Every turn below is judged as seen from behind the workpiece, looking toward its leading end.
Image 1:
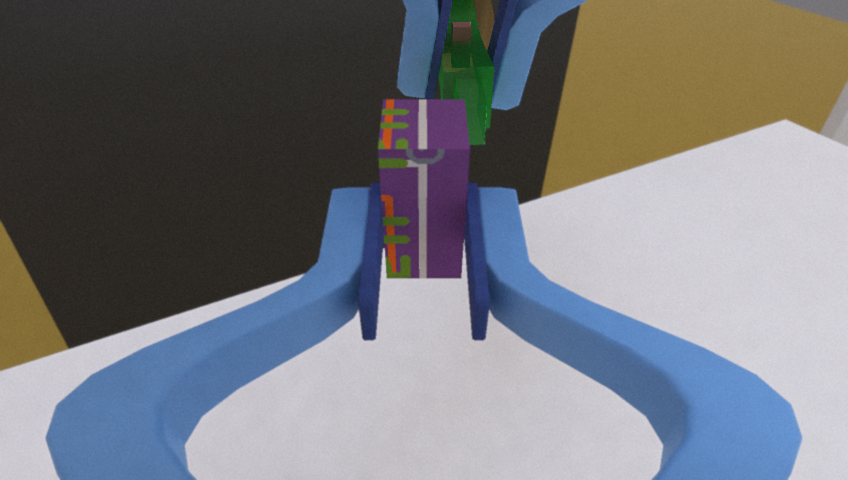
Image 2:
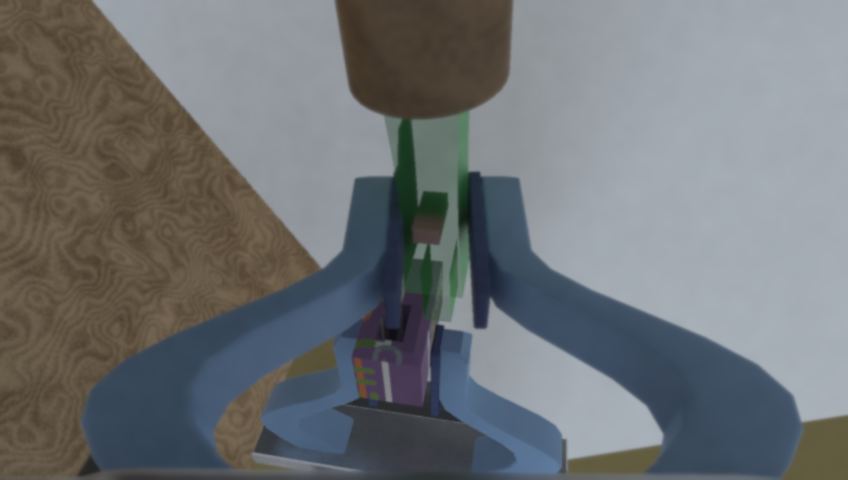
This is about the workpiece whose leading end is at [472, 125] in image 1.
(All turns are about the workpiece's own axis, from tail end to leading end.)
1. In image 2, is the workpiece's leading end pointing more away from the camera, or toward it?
away

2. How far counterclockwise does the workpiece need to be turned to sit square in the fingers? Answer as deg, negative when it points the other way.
10
